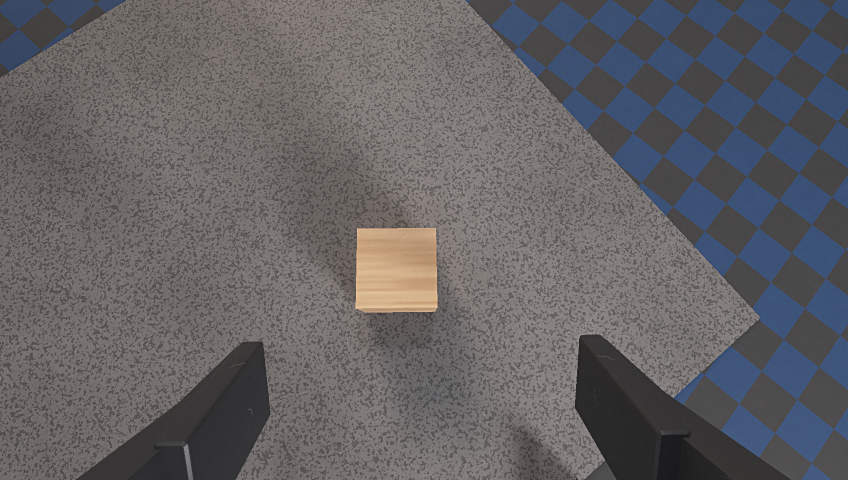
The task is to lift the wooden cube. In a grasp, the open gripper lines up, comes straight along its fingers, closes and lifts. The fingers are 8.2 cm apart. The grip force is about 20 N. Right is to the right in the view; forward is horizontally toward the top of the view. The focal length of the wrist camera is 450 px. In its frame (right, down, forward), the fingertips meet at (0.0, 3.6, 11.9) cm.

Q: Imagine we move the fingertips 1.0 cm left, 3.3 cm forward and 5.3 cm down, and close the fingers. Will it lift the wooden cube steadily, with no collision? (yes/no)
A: yes

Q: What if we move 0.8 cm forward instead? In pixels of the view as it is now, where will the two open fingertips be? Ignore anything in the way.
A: (269, 346) and (574, 339)

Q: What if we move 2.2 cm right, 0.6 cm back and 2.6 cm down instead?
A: (362, 391) and (618, 386)

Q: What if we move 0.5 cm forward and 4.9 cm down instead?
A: (312, 351) and (531, 346)

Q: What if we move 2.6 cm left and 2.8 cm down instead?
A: (216, 370) and (467, 365)

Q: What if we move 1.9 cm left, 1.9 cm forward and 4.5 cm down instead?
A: (260, 315) and (481, 310)

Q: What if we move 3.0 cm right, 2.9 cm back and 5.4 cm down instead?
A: (391, 448) and (613, 443)

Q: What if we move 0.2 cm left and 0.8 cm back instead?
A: (256, 412) and (569, 405)
